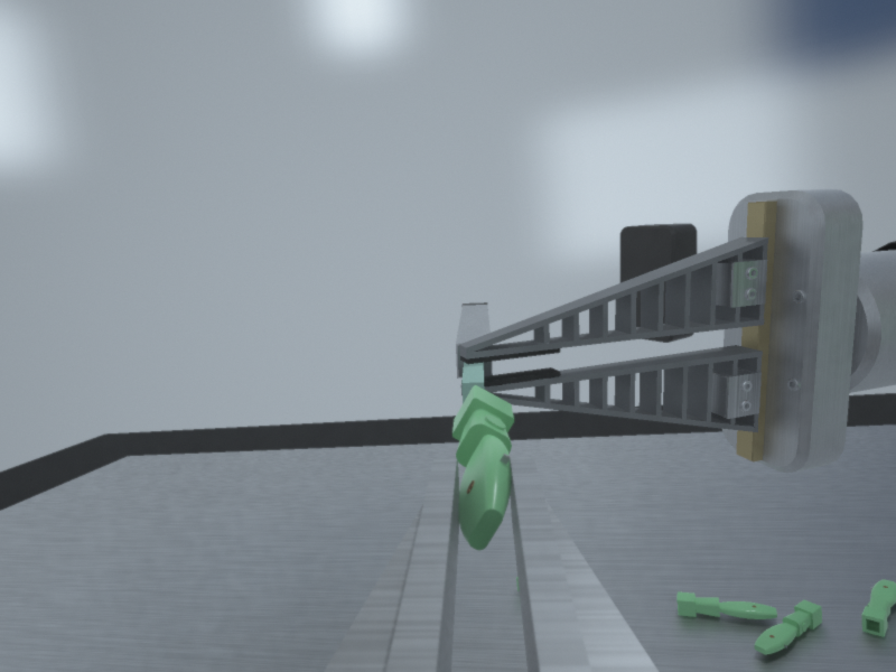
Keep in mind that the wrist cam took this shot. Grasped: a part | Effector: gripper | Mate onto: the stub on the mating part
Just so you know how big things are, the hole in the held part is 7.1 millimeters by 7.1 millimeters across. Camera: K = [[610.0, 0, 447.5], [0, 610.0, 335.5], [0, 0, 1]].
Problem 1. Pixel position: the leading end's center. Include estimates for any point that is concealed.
x=482, y=412
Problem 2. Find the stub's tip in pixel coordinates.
x=473, y=393
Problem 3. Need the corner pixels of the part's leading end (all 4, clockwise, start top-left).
x=474, y=383, x=512, y=404, x=491, y=441, x=453, y=420
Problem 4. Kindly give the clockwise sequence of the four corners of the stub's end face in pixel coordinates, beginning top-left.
x=461, y=382, x=483, y=382, x=484, y=403, x=462, y=404
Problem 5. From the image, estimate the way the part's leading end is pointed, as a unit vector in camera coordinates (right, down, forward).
[0.05, -0.19, 0.98]
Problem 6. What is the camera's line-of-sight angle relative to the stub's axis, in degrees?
16 deg
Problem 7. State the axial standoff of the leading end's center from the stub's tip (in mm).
19 mm
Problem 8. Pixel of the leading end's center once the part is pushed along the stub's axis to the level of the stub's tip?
x=482, y=392
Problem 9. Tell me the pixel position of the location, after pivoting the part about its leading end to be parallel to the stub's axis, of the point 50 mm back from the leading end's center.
x=484, y=496
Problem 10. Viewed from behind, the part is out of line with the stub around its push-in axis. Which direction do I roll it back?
Counterclockwise
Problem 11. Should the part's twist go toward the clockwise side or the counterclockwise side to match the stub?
counterclockwise
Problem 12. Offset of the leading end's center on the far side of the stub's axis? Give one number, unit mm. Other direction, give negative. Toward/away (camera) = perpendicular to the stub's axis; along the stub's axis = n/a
0
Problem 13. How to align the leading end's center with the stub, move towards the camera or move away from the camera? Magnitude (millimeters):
0 mm
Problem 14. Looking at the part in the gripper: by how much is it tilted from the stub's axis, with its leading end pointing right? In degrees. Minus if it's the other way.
0
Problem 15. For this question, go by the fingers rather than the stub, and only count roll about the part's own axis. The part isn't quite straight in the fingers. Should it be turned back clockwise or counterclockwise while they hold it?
It should be turned back counterclockwise, 31 degrees.
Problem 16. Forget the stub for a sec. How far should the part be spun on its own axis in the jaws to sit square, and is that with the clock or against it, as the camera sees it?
31 degrees against the clock
